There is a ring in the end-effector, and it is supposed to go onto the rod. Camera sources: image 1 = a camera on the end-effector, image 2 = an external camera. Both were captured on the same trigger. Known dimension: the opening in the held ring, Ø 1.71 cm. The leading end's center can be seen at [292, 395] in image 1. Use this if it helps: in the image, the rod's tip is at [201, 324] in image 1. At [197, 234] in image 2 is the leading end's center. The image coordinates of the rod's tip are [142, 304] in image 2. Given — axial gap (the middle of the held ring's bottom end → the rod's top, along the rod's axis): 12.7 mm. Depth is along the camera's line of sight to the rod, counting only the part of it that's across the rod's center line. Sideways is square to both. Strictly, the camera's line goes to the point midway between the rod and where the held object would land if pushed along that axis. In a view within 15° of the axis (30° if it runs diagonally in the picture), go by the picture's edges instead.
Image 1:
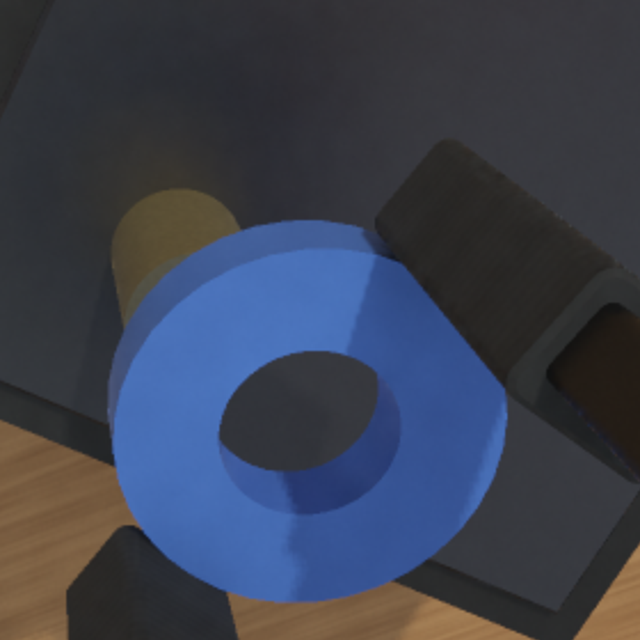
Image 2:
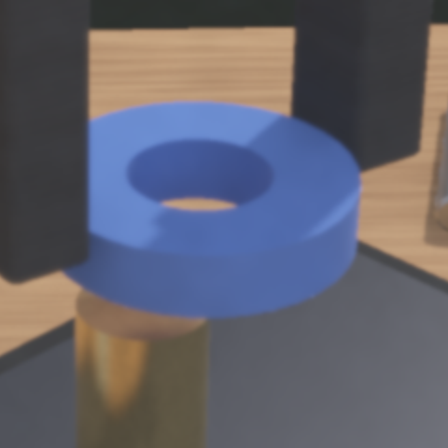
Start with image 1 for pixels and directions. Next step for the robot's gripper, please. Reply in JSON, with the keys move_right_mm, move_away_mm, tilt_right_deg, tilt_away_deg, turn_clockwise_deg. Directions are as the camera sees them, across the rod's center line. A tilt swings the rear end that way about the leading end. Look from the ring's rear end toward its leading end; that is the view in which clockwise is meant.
{"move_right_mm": -6.1, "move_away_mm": -5.0, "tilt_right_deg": 0, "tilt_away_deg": -1, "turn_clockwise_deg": 0}
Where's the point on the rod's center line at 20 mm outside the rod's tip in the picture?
[228, 406]
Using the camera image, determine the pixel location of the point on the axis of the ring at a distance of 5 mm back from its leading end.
[302, 418]
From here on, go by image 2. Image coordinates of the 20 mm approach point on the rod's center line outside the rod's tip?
[144, 160]
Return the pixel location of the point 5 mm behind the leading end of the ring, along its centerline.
[198, 197]
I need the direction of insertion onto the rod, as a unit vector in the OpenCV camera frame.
[0.04, 0.89, 0.46]
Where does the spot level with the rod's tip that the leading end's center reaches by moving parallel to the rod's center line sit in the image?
[195, 326]
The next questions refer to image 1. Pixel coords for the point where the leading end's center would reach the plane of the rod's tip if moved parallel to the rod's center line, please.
[269, 344]
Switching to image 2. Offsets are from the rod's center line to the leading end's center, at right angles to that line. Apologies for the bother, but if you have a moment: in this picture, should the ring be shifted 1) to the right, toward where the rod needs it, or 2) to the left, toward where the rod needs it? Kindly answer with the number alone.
2
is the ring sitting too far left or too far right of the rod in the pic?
too far right
